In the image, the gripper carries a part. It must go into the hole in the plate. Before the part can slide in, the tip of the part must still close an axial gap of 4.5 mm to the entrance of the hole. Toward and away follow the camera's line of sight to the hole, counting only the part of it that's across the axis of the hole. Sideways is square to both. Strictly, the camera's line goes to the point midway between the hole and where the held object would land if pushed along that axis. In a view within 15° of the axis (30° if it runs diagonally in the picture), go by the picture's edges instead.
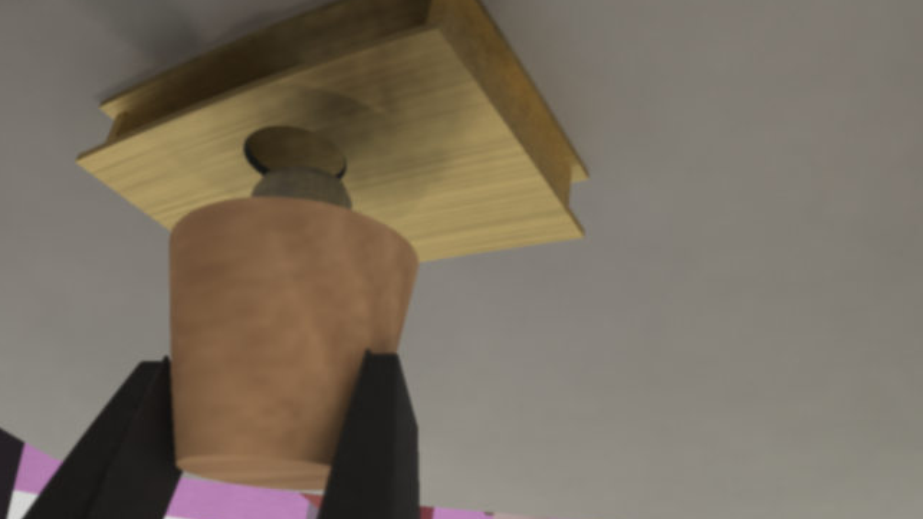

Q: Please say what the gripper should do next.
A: Swing the part's tail end 6° left and 2° to the near side, pivoting on its tip. Move the part 3 mm left and 1 mm to the near side. Then push it straight in.
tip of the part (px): (303, 188)
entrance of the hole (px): (294, 159)
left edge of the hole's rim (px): (245, 146)
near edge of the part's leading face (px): (310, 167)
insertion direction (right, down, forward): [0.09, -0.93, 0.36]
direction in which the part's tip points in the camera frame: [0.01, -0.96, 0.28]
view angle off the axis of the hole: 56°
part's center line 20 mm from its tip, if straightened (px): (275, 294)
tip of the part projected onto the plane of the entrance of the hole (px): (309, 166)
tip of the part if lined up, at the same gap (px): (288, 180)
